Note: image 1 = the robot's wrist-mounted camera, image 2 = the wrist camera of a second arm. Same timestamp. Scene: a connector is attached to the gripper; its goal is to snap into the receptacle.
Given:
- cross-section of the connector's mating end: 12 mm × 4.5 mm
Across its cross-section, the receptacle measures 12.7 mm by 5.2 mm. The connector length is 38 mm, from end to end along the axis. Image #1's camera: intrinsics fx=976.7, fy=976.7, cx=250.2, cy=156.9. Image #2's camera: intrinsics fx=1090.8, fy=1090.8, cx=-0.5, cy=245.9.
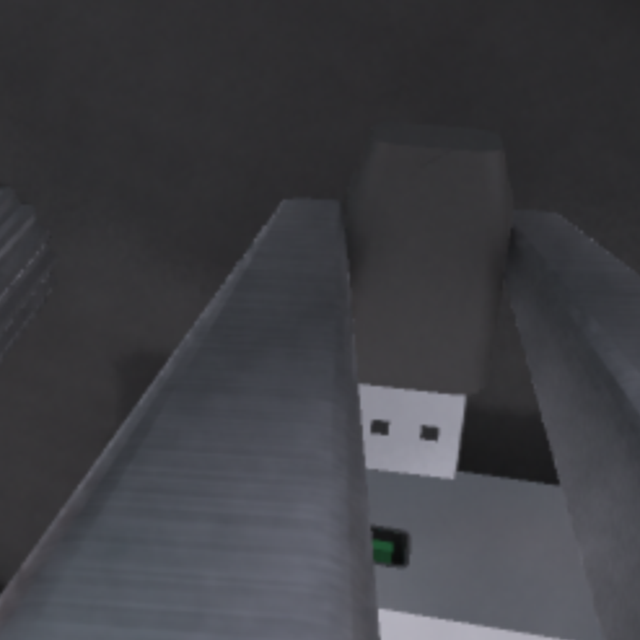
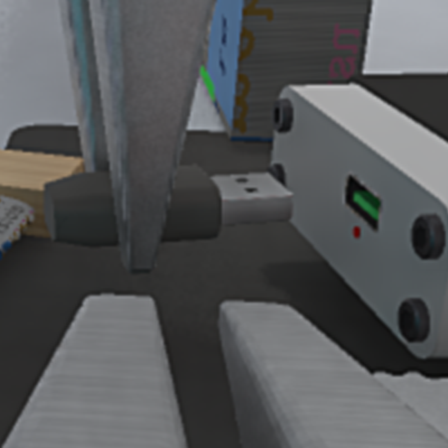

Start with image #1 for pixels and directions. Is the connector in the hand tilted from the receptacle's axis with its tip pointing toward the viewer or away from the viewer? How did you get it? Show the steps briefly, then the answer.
If it were straight, the connector would be seen about 51° from end-on
It's seen about 53° from end-on
Its rear end leans 53 - 51 = 2° away from the viewer, so its tip points toward the viewer
Final answer: Toward
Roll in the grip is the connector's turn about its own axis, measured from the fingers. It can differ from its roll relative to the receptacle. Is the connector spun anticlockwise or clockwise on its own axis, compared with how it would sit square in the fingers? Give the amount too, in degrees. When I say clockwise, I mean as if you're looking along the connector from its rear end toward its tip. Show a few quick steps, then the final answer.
Across its tip, its midline runs from (345, 454) to (454, 467)
Square in the fingers, that would run from (345, 457) to (454, 465)
So it's rolled about 4° clockwise
Final answer: Clockwise, 4°
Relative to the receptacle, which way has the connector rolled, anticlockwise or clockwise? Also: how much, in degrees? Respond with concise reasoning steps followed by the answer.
Across its tip, its midline runs from (345, 454) to (454, 467)
Matched to the receptacle, that would run from (345, 453) to (454, 469)
So it's rolled about 3° anticlockwise
Final answer: Anticlockwise, 3°
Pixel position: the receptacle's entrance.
(351, 540)
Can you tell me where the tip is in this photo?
(399, 461)
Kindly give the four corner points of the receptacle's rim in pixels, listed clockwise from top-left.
(300, 516), (406, 533), (405, 566), (293, 548)
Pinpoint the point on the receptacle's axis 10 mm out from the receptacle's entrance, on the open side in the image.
(356, 471)
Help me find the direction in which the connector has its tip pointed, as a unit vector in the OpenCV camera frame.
[-0.04, 0.94, 0.35]
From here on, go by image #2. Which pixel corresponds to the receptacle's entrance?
(362, 201)
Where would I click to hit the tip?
(280, 196)
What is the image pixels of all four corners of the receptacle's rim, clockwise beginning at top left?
(348, 172), (381, 200), (376, 231), (344, 202)
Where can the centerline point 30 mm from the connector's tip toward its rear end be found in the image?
(99, 208)
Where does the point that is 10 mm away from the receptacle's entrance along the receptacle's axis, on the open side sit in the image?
(302, 203)
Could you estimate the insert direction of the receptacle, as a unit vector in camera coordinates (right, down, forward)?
[0.99, -0.04, 0.10]
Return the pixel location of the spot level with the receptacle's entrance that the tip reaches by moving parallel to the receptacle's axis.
(350, 193)
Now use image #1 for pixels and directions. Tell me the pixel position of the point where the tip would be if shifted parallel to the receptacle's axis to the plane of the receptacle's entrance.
(390, 544)
